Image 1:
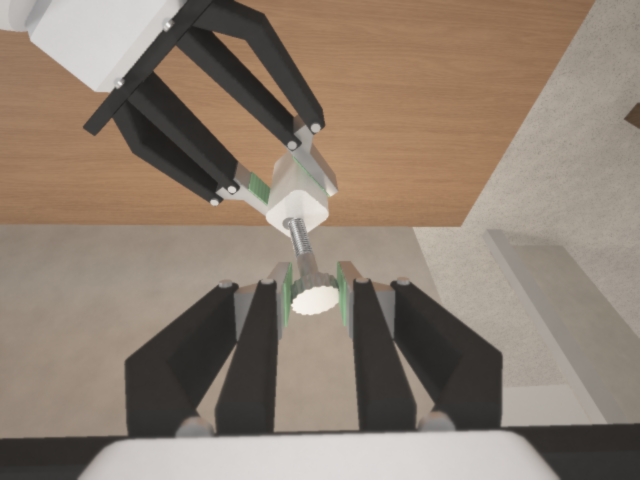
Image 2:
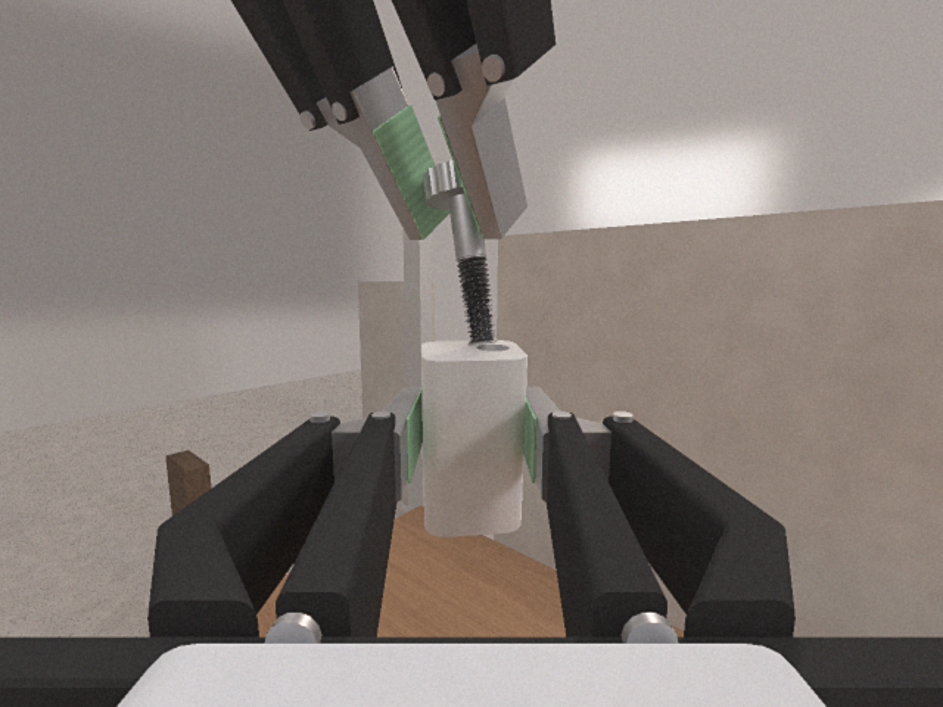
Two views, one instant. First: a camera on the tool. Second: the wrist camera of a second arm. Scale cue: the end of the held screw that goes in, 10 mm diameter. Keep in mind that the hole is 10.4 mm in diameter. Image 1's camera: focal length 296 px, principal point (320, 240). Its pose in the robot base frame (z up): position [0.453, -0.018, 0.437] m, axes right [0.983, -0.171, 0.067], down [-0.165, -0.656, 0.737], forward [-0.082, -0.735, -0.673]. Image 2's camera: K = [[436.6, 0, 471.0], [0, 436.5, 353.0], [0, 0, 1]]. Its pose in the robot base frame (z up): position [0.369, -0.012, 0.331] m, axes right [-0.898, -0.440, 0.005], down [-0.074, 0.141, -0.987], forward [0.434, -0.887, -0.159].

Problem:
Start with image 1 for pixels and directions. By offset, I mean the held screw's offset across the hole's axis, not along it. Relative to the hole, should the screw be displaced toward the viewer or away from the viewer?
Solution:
Away from the viewer

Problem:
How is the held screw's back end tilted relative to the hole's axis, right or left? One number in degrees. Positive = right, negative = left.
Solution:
12.6

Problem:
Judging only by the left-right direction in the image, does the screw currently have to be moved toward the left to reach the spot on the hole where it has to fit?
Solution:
Yes

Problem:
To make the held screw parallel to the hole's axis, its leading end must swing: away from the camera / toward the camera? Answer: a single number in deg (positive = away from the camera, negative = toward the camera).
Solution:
1.8

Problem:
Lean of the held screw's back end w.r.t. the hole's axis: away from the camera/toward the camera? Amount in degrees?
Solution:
Away, 1.8 degrees
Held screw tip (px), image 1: (296, 223)
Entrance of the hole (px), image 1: (291, 224)
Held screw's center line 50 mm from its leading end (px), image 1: (315, 295)
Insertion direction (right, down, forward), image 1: [-0.02, -0.70, 0.72]
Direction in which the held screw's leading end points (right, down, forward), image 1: [-0.23, -0.72, 0.66]
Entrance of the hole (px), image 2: (493, 347)
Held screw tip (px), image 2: (482, 343)
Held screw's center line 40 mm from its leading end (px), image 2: (465, 216)
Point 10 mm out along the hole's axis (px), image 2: (493, 316)
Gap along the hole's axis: 1.1 mm
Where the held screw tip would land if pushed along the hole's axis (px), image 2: (482, 347)
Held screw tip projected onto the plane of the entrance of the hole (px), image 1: (296, 222)
